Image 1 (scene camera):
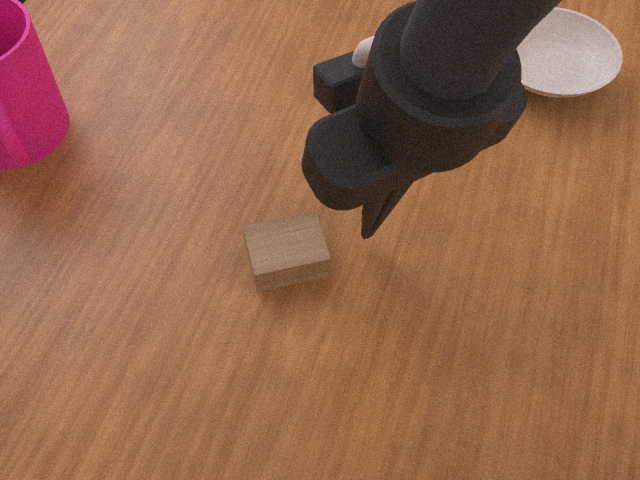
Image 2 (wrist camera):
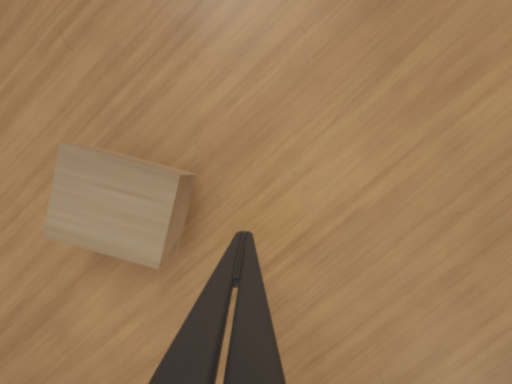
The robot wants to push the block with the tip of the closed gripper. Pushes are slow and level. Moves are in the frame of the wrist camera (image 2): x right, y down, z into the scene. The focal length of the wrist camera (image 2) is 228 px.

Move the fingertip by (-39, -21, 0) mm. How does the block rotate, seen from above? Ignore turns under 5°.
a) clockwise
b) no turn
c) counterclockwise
c

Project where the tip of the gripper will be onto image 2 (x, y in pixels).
(163, 190)

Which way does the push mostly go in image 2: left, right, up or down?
left

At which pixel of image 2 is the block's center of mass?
(125, 203)

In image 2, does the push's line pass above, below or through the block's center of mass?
Above it
